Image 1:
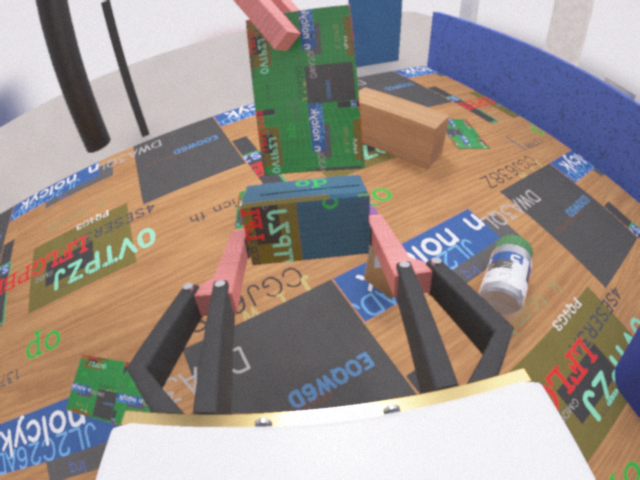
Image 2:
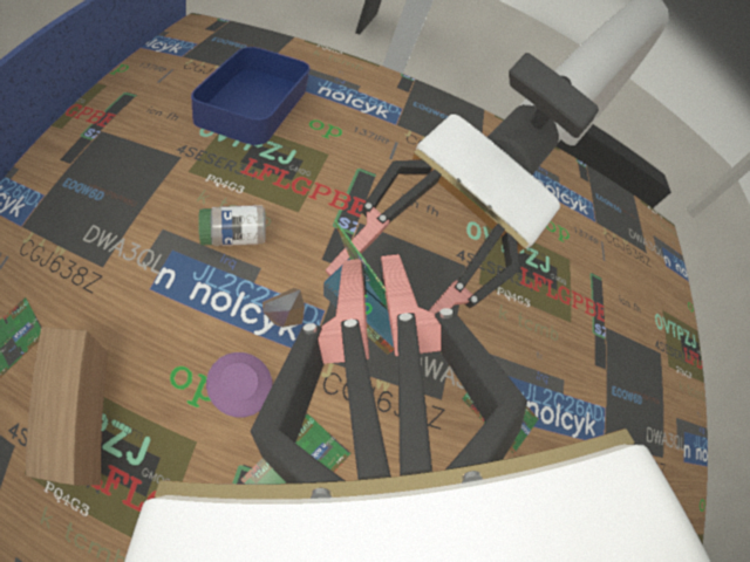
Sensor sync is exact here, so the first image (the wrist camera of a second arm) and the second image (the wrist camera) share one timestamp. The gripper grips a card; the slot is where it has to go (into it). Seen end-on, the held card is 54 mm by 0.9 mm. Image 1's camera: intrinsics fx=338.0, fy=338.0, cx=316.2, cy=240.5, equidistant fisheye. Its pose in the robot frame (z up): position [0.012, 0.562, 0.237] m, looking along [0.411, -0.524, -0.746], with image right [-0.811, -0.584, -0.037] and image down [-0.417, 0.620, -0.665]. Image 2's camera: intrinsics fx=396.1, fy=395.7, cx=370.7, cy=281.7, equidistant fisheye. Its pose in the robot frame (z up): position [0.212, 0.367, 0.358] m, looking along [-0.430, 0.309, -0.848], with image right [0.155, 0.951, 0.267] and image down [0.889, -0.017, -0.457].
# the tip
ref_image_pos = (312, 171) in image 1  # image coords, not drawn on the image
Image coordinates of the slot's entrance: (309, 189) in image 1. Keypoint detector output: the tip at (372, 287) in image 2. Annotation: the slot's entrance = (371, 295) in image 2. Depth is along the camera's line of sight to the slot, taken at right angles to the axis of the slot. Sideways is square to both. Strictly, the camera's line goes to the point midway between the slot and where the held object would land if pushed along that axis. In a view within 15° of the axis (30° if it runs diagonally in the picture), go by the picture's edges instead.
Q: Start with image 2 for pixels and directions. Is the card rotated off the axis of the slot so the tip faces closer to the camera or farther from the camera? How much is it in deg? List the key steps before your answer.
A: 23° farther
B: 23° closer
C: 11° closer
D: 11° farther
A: If it were straight, the card would be seen about 17° from end-on
It's seen about 6° from end-on
Its back end leans 17 - 6 = 11° closer to the camera, so its tip points farther from the camera
=> D
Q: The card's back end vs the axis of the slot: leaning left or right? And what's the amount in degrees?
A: Left, 3°
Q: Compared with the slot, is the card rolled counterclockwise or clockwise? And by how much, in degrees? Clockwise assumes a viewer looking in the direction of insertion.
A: Clockwise, 12°
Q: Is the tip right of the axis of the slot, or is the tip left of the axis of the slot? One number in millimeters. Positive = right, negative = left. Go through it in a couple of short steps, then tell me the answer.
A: Tip at (372, 287), slot at (371, 295)
Gap along the axis ≈ 10.7 mm
Pushed straight in, it lands at (370, 291)
Its miss has a component of 2.9 px left
Scale that way ≈ 1.44 px/mm
Offset = 2.9 / 1.44 = 2.0 mm
=> -2.0
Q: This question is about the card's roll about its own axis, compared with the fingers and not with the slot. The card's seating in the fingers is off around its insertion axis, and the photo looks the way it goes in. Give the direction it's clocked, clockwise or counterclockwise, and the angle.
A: counterclockwise, 29°
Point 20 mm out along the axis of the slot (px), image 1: (306, 154)
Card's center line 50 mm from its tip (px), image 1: (303, 76)
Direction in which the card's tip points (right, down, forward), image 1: [0.10, 0.92, 0.37]
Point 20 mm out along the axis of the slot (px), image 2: (375, 287)
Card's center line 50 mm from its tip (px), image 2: (370, 277)
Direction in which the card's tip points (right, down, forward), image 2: [0.02, 0.12, 0.99]
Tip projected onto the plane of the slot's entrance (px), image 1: (314, 190)
